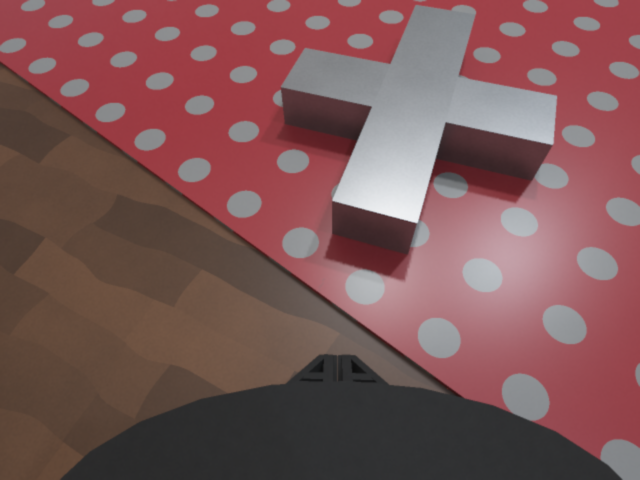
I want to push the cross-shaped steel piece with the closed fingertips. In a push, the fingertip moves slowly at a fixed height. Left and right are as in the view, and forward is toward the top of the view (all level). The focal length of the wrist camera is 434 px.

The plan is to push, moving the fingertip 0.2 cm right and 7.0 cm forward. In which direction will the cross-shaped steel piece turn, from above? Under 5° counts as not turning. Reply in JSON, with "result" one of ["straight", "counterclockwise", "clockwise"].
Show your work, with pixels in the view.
The push goes from (337, 368) to (338, 164).
In the view, it goes mostly up.
The center of mass is at (412, 110).
The push's line passes left of the center of mass.
Pushing up, left of the center of mass, turns it clockwise.
Answer: {"result": "clockwise"}

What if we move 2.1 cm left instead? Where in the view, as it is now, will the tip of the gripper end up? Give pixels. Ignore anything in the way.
(253, 368)

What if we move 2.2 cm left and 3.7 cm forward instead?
(261, 244)

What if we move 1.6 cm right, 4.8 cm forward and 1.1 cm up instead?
(389, 194)
